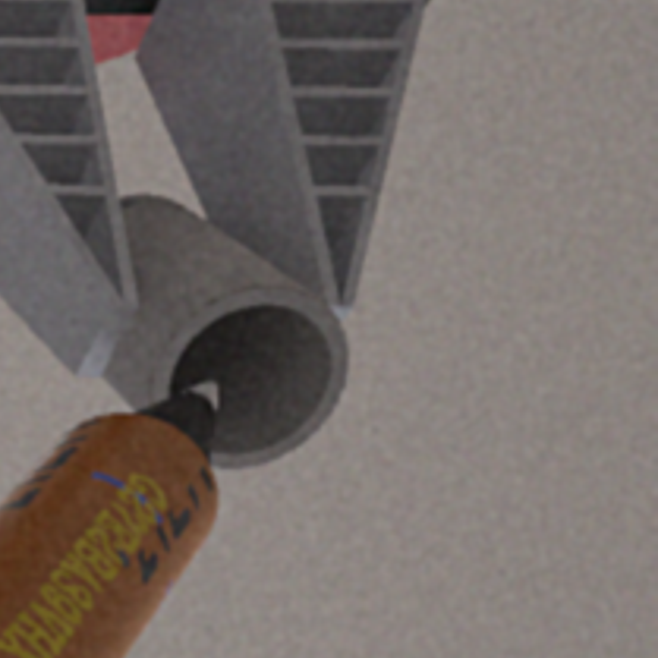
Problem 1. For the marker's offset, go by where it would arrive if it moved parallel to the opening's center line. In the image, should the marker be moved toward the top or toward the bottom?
Bottom
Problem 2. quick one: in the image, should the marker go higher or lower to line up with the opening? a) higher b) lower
b
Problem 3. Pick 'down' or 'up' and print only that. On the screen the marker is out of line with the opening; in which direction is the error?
up
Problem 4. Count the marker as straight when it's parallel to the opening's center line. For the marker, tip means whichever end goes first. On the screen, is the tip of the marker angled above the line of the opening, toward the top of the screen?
Yes
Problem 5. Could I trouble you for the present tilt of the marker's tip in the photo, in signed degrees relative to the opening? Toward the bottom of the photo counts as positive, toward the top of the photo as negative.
-5°
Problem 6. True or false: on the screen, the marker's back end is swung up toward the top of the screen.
False
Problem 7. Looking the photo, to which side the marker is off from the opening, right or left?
Left
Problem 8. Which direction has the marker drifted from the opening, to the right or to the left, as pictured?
It has drifted to the left.
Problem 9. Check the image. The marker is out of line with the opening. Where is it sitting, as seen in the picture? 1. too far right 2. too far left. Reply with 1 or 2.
2
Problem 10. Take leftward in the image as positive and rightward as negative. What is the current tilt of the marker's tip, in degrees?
-34°
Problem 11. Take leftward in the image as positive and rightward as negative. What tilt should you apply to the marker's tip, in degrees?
34°
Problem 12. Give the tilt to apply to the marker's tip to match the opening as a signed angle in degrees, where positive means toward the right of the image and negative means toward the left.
-34°
